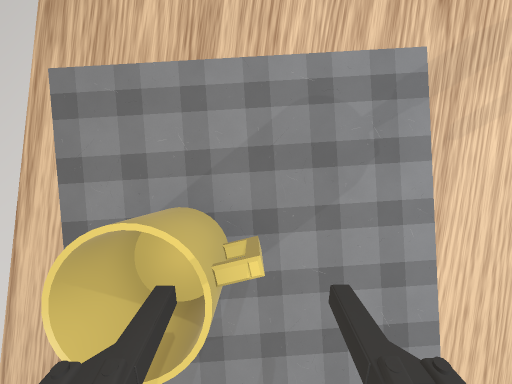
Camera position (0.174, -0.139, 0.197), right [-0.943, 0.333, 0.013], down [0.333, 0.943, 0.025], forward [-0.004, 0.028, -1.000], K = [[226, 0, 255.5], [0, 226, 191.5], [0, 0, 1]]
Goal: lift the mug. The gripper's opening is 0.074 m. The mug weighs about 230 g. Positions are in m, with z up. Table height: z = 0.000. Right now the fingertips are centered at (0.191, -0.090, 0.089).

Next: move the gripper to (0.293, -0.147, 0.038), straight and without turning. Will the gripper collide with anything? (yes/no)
yes

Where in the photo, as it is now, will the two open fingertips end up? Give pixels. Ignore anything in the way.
(34, 233) and (141, 232)

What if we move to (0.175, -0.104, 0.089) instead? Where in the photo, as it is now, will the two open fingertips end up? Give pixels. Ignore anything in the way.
(197, 255) and (351, 255)

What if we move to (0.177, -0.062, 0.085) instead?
(224, 333) and (370, 332)

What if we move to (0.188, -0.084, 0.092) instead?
(184, 307) and (340, 306)
